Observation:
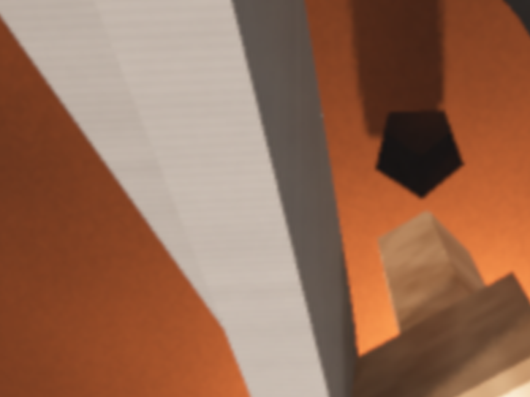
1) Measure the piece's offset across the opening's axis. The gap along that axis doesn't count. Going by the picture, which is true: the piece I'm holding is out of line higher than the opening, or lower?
lower

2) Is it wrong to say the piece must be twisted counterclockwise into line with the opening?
Yes

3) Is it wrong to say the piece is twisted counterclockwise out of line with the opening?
No

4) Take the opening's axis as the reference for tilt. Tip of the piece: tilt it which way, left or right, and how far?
5.2° to the right

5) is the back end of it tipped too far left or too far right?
right

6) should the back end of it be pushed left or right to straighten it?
left
